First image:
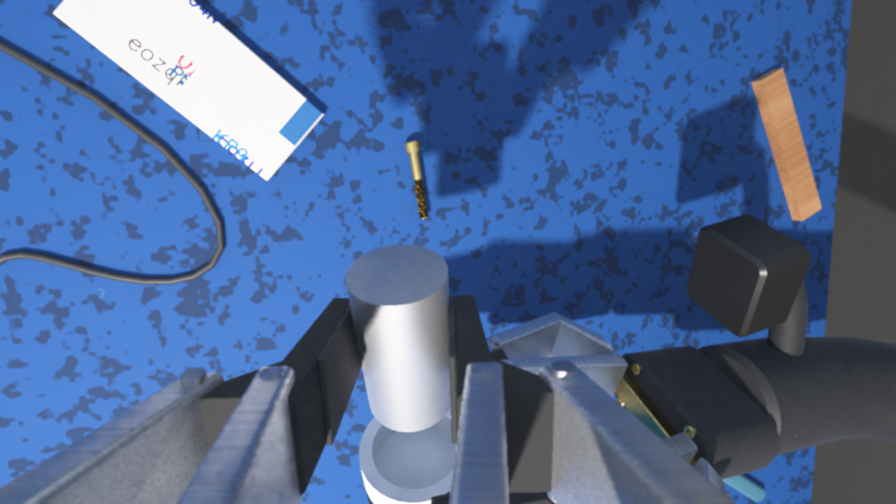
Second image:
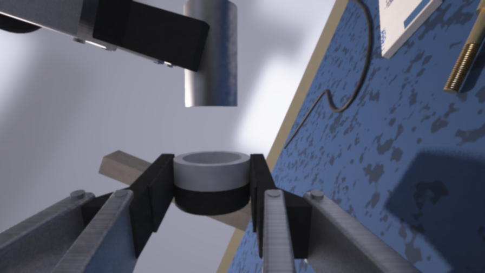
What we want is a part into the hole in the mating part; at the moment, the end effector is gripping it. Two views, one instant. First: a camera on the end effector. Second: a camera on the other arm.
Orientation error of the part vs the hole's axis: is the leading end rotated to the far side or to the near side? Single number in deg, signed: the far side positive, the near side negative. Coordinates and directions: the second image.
-0.3
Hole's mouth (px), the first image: [416, 445]
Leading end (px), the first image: [411, 394]
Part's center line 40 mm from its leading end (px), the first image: [400, 299]
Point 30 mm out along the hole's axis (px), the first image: [410, 388]
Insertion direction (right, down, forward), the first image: [0.03, 0.84, 0.55]
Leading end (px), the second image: [211, 106]
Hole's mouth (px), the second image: [212, 157]
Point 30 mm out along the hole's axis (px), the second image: [211, 100]
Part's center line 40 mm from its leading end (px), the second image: [211, 27]
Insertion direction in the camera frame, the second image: [0.00, 1.00, 0.10]
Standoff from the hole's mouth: 27.0 mm
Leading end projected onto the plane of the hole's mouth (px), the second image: [212, 157]
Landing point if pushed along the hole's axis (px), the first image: [416, 445]
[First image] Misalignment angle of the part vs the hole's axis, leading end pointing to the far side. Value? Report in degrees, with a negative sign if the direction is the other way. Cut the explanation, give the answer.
0.0
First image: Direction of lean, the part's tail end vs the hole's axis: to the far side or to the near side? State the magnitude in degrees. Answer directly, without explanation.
0.0°
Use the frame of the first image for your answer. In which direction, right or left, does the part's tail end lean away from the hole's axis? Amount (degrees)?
Left, 0.3°
